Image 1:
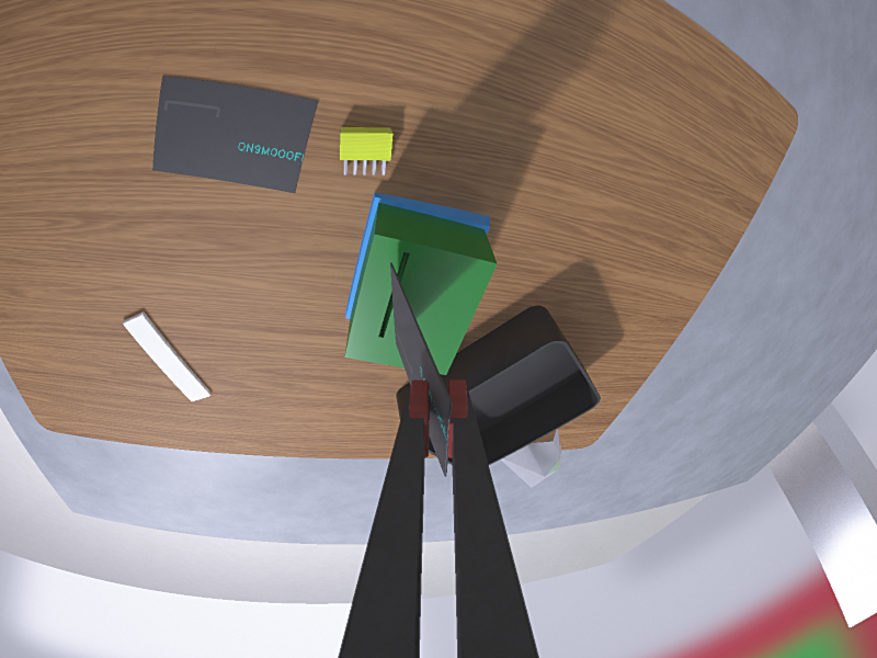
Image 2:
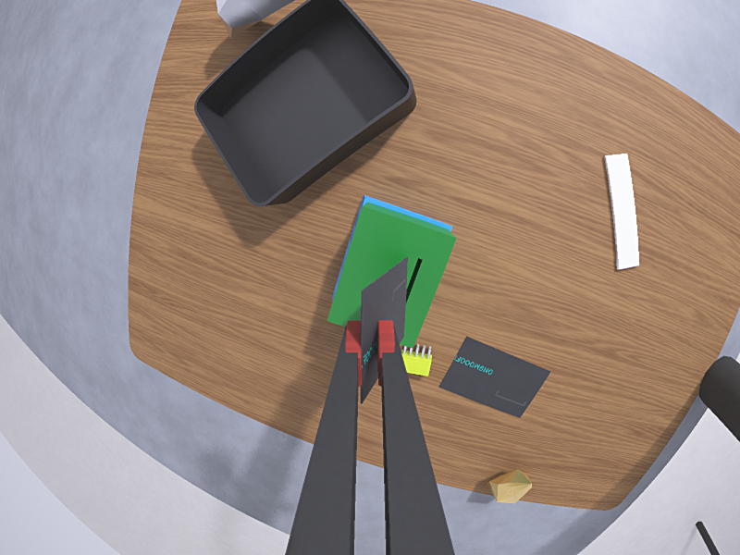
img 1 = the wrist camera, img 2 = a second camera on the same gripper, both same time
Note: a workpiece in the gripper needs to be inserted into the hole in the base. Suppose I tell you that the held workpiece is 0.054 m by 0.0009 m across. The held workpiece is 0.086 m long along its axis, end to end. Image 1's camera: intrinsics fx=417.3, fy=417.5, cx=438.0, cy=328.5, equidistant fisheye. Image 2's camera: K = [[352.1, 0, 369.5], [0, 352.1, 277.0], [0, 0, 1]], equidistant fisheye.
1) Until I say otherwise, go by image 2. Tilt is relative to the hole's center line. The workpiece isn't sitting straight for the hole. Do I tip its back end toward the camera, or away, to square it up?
Away
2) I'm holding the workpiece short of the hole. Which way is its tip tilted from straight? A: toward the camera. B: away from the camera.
B
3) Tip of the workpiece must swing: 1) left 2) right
1
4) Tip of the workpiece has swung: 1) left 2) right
2
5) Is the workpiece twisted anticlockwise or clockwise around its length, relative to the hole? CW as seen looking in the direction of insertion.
Anticlockwise
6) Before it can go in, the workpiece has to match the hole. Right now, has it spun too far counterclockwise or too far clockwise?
counterclockwise
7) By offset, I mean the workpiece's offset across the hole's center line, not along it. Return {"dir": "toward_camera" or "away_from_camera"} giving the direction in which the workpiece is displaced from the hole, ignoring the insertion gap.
{"dir": "toward_camera"}
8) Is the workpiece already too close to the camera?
Yes
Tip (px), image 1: (393, 305)
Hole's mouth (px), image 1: (392, 298)
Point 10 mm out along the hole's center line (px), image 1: (392, 309)
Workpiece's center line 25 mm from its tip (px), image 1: (406, 338)
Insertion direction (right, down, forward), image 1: [-0.08, -0.64, 0.76]
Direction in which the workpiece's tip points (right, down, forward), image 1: [-0.31, -0.65, 0.69]
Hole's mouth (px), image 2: (405, 297)
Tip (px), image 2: (405, 298)
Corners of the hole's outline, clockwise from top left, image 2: (418, 258), (422, 259), (394, 334), (390, 333)
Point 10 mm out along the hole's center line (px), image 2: (406, 303)
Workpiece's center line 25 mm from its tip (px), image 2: (396, 309)
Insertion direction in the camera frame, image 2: [0.08, -0.28, 0.96]
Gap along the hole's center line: 5 mm
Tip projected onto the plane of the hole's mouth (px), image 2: (405, 295)
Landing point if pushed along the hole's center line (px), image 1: (393, 300)
